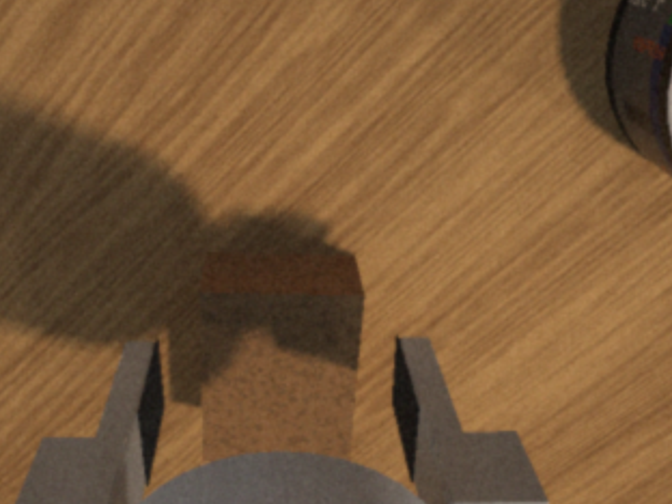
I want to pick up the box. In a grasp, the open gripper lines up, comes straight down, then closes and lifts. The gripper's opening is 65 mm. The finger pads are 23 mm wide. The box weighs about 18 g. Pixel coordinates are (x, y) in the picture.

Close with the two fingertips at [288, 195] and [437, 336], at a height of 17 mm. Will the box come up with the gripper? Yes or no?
No
